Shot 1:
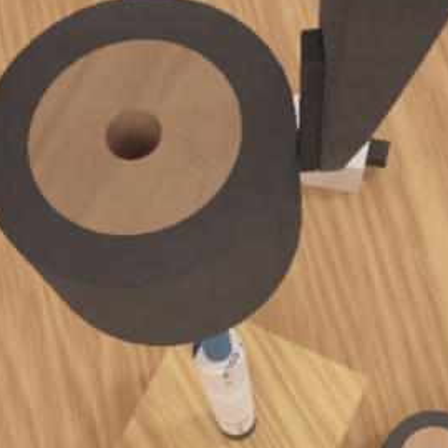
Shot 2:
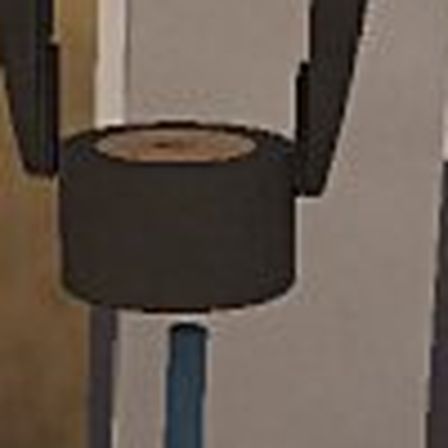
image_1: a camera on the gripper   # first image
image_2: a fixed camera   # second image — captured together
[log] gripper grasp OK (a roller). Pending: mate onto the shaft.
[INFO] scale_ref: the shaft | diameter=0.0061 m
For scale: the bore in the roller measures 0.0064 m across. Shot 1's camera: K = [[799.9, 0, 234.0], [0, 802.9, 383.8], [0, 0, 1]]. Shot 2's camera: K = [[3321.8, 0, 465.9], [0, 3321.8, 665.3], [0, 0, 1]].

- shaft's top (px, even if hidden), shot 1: (188, 240)
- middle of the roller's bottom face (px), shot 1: (170, 221)
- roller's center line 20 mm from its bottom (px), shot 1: (137, 143)
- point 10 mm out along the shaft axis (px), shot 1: (179, 208)
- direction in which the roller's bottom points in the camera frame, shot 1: [0.11, 0.24, 0.96]
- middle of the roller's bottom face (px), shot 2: (178, 285)
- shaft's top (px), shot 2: (188, 326)
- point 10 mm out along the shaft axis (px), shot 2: (190, 264)
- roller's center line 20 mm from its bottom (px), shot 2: (176, 157)
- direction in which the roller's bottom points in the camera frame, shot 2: [-0.02, 0.94, 0.35]
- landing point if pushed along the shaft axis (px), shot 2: (176, 325)
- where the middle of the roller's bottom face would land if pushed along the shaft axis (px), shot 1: (176, 241)

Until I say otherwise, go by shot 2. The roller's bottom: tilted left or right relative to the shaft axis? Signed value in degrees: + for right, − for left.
3

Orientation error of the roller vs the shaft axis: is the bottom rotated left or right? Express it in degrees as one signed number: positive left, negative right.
-3

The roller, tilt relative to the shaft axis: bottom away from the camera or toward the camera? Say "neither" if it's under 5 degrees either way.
neither

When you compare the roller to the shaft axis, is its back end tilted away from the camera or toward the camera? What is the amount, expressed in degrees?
0 degrees

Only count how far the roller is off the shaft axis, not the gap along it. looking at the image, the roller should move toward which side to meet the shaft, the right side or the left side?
the right side

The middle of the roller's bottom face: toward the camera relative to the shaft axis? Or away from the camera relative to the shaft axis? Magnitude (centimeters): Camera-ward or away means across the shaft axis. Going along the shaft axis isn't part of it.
away, 0.02 cm
